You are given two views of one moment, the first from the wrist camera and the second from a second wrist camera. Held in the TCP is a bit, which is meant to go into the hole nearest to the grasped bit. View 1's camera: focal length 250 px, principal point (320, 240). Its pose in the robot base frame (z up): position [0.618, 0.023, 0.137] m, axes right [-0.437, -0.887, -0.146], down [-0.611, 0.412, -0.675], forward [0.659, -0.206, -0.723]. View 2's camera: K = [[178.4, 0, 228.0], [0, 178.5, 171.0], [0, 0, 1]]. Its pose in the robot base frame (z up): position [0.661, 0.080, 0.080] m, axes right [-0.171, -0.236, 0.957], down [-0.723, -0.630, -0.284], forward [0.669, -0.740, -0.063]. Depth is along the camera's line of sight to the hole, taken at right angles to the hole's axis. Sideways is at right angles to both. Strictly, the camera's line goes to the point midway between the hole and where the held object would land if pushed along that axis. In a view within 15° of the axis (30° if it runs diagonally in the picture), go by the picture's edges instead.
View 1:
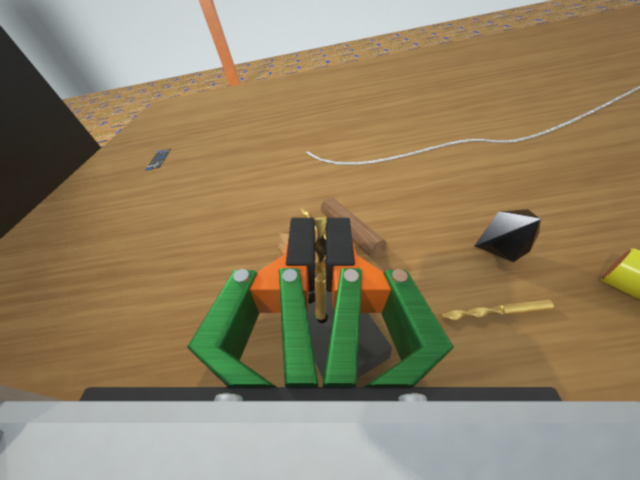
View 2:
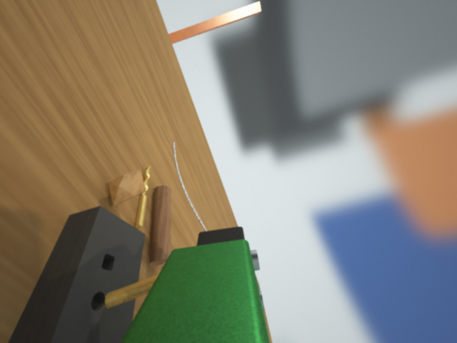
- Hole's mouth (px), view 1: (322, 317)
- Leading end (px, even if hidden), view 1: (320, 316)
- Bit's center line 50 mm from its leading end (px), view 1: (320, 231)
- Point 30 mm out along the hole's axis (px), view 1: (313, 286)
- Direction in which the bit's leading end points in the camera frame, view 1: [0.00, 0.84, 0.54]
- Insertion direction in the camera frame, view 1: [0.15, 0.68, 0.72]
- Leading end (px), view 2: (107, 300)
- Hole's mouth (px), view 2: (98, 301)
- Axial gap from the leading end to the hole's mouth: 5 mm
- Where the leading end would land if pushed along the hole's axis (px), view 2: (95, 303)
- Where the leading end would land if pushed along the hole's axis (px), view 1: (322, 320)
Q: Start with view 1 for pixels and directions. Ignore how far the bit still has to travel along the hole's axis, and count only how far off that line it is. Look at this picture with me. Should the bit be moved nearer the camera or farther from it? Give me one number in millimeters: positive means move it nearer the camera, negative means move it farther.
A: -1 mm
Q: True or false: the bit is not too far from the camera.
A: True
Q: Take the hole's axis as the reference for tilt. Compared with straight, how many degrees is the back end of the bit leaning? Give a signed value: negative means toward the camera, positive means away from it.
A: +12°
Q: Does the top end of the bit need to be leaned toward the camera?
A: Yes
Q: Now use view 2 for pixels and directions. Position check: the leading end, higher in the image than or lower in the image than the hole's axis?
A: Lower
